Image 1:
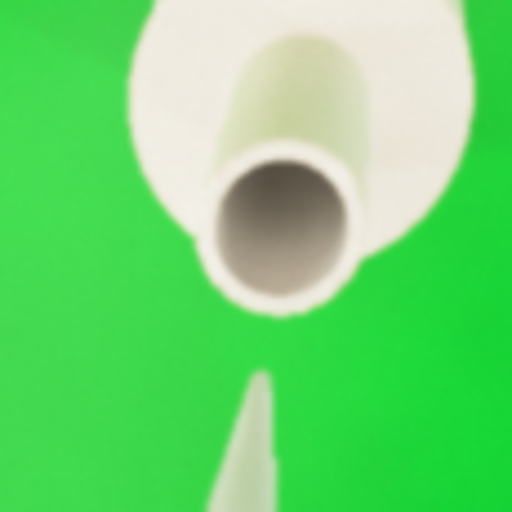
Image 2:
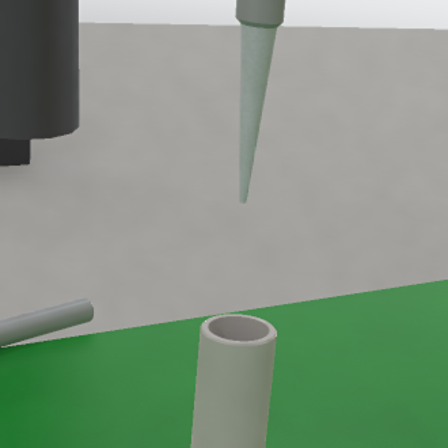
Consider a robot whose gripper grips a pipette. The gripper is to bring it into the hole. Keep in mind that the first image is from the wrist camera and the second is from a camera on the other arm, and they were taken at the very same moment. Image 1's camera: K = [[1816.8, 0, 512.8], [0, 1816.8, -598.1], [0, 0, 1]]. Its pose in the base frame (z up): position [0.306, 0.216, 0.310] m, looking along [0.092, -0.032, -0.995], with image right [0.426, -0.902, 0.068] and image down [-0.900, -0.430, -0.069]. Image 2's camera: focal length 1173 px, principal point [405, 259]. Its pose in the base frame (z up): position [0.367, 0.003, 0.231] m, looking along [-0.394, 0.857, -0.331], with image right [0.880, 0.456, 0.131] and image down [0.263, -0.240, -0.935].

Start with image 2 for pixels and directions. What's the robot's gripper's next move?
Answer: It's lined up and straight, so slide it straight in.

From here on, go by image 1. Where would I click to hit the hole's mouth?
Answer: [281, 227]

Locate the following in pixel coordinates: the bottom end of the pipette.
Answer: [261, 381]

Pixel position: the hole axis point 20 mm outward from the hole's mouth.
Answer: [267, 318]

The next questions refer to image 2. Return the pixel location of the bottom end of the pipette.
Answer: [242, 202]

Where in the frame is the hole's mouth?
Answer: [238, 328]

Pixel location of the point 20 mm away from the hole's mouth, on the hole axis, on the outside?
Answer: [247, 239]

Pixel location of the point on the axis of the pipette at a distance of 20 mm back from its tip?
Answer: [251, 106]

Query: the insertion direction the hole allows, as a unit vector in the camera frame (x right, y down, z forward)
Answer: [-0.13, 0.93, 0.33]

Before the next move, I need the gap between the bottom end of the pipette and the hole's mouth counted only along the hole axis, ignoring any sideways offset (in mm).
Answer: 27.9 mm

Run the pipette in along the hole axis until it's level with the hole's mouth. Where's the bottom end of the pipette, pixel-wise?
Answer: [231, 327]

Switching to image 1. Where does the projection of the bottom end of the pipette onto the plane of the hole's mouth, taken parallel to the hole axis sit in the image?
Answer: [281, 244]

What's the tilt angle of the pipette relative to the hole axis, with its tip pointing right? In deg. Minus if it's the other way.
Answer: 0
